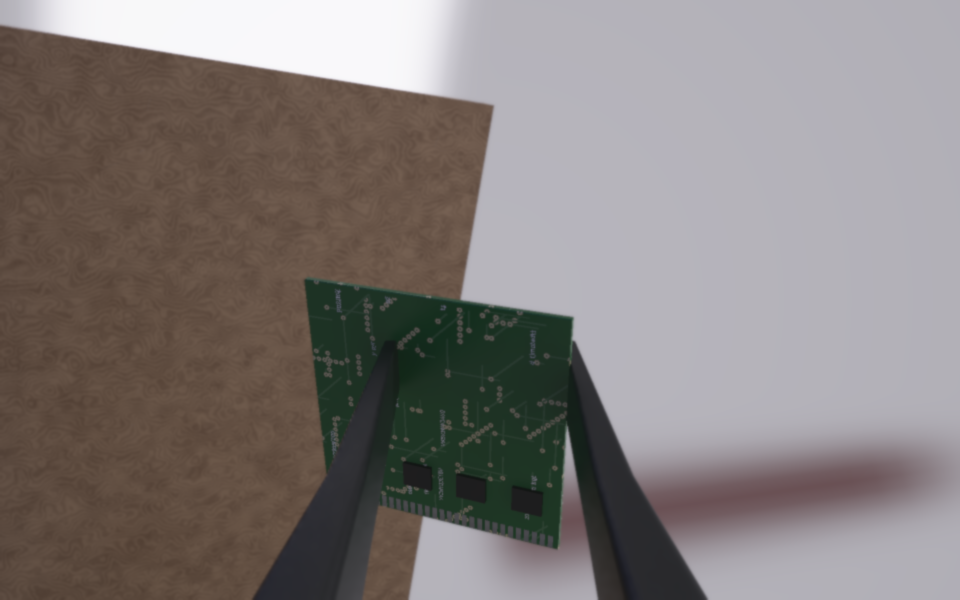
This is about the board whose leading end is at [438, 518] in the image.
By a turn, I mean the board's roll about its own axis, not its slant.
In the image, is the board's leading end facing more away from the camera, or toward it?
Away
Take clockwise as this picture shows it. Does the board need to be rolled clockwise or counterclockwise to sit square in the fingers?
Counterclockwise
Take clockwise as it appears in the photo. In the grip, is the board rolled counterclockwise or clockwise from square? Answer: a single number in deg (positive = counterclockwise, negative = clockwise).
-19
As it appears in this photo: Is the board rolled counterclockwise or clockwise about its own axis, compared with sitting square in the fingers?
Clockwise
